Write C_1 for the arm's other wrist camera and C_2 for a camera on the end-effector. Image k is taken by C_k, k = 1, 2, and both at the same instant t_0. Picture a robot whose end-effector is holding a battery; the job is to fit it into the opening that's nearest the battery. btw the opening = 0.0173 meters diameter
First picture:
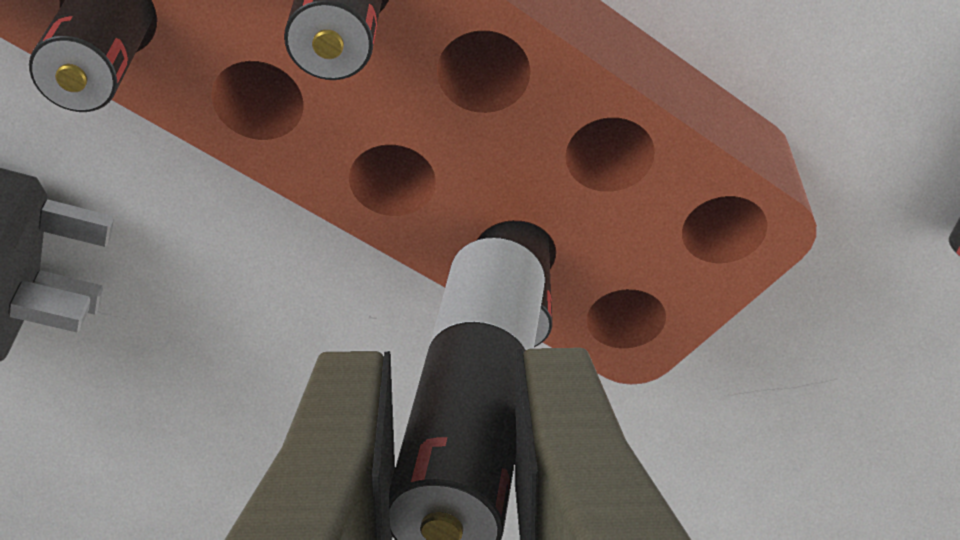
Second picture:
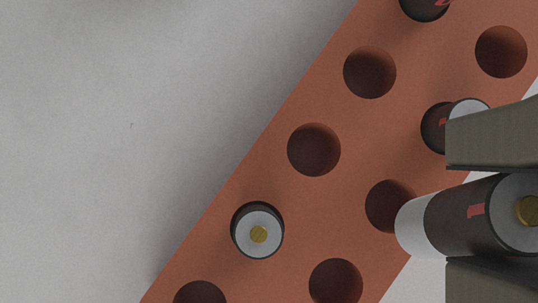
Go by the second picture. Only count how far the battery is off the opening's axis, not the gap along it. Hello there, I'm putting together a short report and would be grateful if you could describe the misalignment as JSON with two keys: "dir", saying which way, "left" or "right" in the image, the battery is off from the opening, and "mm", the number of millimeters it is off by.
{"dir": "left", "mm": 4.5}
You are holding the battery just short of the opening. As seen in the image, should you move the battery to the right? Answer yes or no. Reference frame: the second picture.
Yes
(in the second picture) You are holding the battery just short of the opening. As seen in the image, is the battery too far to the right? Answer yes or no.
No
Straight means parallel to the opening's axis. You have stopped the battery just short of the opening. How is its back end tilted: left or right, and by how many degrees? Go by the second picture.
Right, 4°
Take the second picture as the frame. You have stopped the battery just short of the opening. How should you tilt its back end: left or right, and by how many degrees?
Left, 4°
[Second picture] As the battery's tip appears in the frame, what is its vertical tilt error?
Tip tilted down
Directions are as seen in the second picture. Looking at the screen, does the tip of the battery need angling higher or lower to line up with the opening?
Higher
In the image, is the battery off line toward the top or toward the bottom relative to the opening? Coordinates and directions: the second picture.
Toward the bottom
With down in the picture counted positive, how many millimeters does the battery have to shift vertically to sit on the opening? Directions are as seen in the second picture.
-2.9 mm
